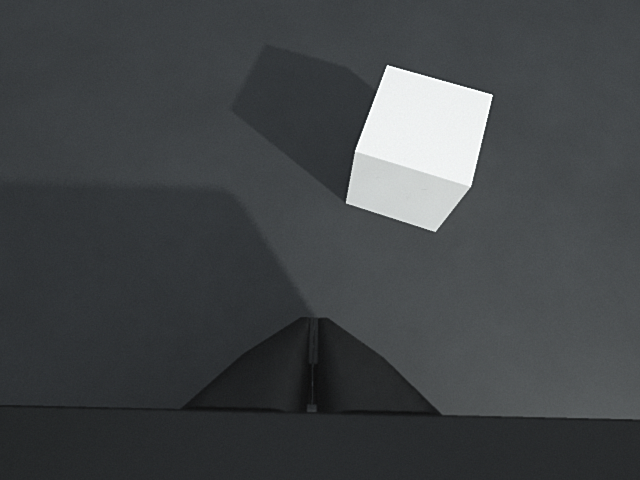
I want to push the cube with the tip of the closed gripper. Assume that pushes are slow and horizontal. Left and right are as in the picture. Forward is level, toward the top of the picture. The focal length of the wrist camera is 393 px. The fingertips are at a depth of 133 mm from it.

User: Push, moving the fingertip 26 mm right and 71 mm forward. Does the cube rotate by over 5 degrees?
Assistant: Yes.

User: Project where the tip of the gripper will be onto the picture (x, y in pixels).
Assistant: (380, 157)

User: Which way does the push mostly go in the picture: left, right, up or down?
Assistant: up

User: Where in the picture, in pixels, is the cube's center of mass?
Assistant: (412, 153)

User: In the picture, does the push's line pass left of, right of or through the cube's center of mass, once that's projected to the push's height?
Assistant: Left of it
